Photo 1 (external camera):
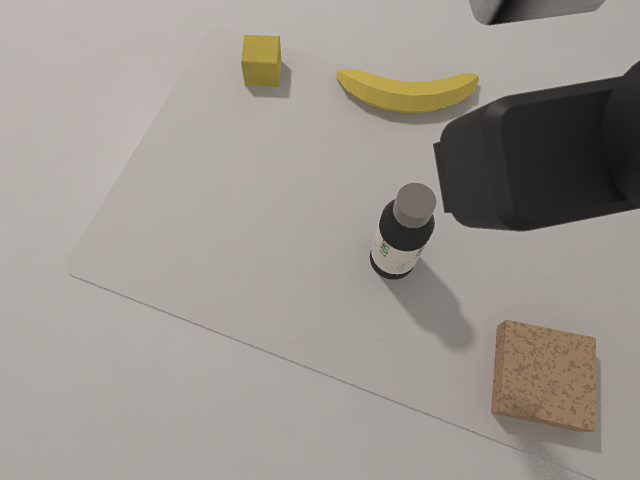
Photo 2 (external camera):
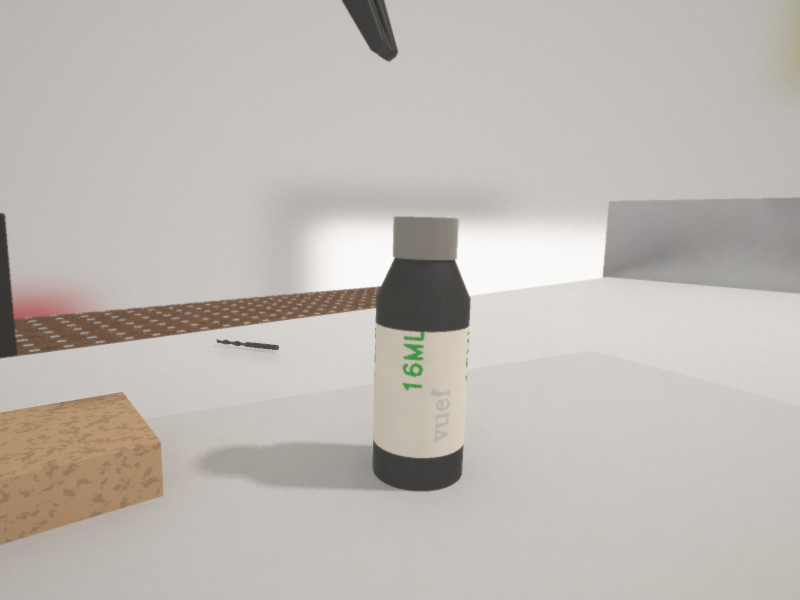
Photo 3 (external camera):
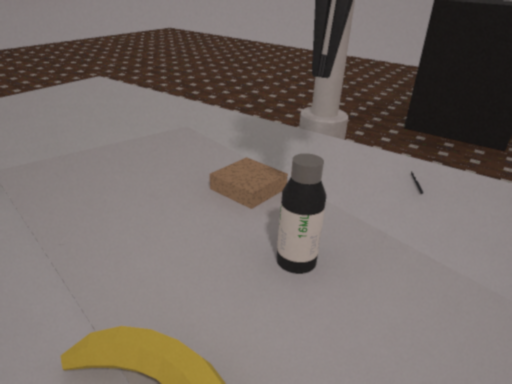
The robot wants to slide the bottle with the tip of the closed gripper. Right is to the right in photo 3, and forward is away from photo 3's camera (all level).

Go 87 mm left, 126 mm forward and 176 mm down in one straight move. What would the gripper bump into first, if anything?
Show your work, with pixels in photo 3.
Path of the gripper's tip: (320, 76) to (226, 184)
Height above the table: 182 mm to 6 mm
After 210 mm, a finger hits the box at (233, 177).
Answer: The box
